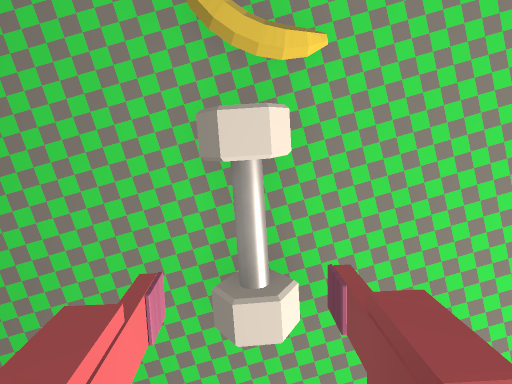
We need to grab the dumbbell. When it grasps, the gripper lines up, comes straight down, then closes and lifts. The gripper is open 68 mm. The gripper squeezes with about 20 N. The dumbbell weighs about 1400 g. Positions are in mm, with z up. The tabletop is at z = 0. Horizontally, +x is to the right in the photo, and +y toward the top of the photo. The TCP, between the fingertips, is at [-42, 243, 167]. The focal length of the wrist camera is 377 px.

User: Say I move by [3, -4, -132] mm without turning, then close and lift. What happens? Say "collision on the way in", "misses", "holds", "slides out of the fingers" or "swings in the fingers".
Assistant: slides out of the fingers
